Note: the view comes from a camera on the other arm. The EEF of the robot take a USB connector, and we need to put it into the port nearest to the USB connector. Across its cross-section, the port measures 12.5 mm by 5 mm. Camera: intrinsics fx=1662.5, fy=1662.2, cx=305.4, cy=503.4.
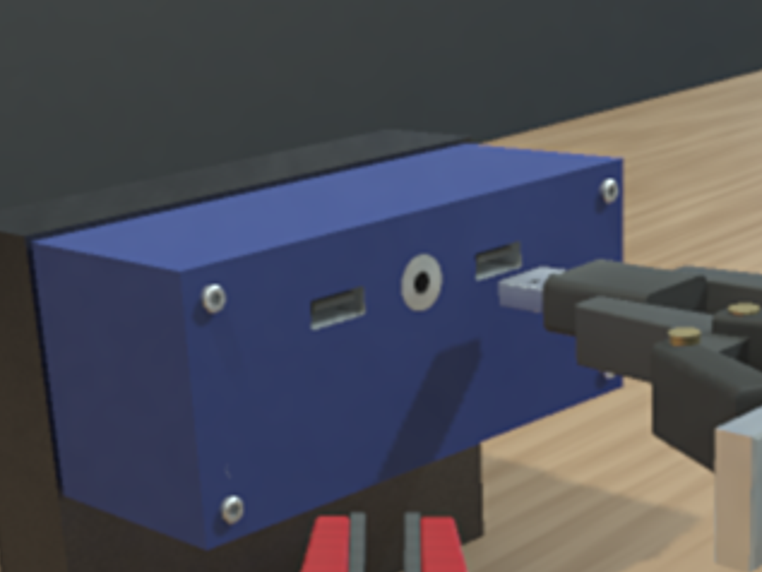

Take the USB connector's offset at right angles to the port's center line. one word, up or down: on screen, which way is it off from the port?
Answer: down

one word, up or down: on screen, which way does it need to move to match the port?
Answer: up
